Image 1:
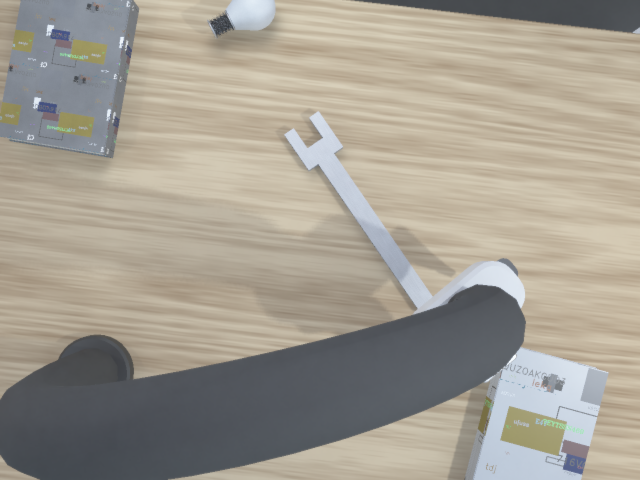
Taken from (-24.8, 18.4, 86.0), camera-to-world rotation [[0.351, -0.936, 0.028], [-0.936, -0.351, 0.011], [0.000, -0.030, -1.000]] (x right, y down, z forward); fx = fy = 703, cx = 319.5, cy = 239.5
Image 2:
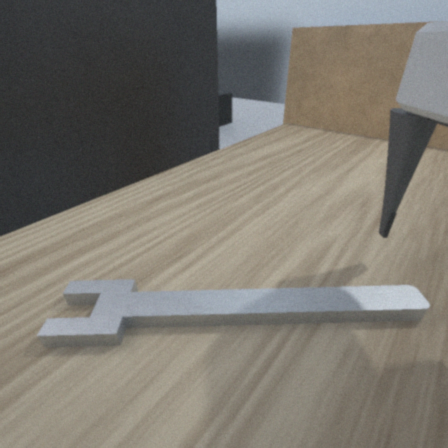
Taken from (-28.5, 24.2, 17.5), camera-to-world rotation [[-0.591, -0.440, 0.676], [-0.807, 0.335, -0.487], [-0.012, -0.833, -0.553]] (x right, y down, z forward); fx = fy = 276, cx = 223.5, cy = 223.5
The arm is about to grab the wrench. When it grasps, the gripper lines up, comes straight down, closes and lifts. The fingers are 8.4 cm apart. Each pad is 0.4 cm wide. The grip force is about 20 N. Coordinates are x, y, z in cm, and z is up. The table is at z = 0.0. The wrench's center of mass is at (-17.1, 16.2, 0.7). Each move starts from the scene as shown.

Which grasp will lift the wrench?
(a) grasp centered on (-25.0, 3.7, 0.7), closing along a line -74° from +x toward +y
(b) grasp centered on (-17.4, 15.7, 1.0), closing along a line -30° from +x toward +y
(b)

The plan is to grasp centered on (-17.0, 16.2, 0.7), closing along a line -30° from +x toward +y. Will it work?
Yes
